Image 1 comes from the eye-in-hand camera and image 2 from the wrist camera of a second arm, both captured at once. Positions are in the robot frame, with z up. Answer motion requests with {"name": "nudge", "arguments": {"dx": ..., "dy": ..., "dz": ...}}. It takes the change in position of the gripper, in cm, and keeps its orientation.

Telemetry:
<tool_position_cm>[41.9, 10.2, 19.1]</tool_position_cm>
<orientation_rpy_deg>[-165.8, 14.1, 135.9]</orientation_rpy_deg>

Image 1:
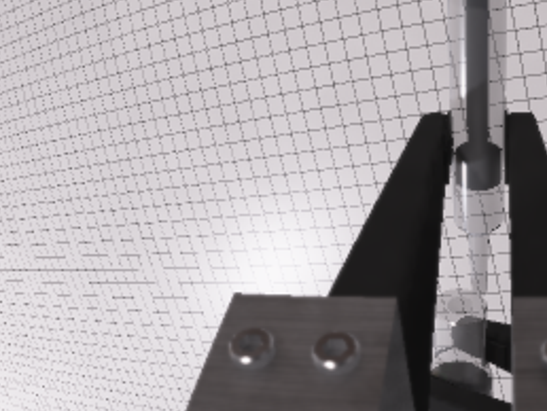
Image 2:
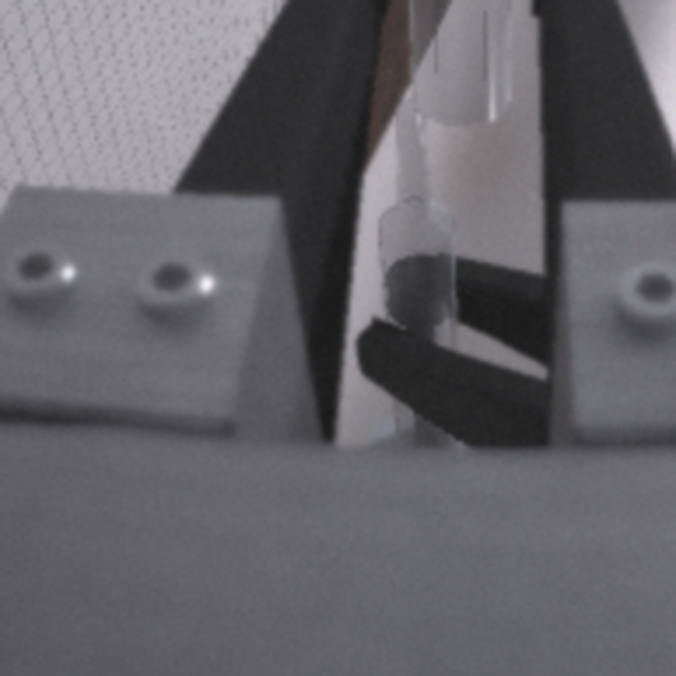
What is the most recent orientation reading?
[-165.8, 14.1, 135.9]
